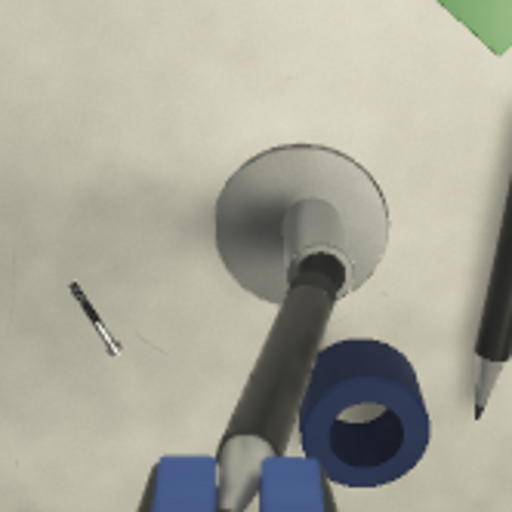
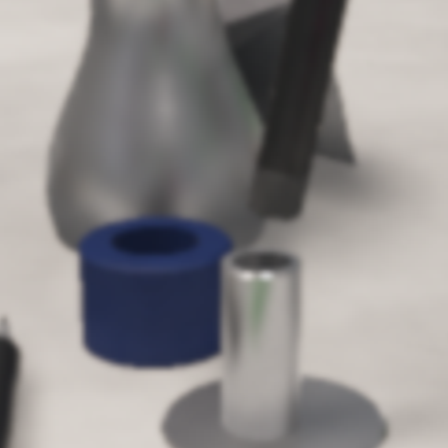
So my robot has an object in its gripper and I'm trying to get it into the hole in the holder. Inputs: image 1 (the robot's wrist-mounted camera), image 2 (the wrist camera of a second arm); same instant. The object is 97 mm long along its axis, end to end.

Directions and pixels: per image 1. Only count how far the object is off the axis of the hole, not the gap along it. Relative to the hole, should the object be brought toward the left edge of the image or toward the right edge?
It should be brought toward the right edge.
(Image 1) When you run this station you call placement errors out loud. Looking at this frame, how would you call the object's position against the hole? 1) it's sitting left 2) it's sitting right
1
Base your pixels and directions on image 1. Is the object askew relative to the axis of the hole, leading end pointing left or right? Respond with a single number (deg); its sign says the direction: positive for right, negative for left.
11
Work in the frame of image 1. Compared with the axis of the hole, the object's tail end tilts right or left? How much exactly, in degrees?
Left, 11°
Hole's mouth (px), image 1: (320, 275)
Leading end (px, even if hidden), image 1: (313, 291)
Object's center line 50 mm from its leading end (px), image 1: (274, 392)
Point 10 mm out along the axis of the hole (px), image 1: (323, 291)
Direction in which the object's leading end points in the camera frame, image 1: [0.20, -0.57, 0.79]
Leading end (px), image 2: (273, 213)
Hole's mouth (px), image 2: (262, 261)
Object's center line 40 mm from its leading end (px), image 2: (315, 18)
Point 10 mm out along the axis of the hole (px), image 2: (262, 215)
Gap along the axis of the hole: 10 mm
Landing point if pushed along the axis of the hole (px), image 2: (273, 260)
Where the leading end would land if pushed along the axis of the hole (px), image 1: (310, 275)
